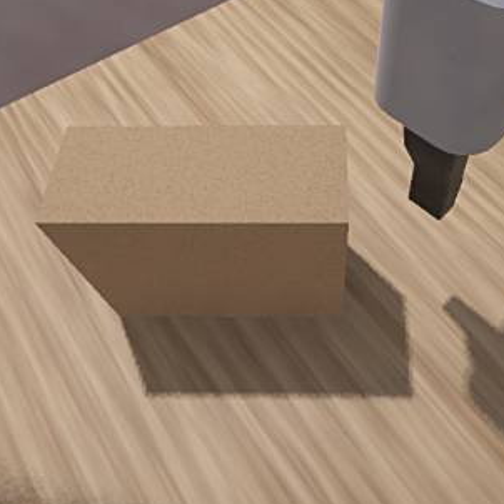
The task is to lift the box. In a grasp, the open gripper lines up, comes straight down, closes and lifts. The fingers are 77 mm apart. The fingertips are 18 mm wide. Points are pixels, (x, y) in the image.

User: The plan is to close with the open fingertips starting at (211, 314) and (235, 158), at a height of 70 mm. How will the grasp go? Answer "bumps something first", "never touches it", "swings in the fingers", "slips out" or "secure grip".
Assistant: secure grip
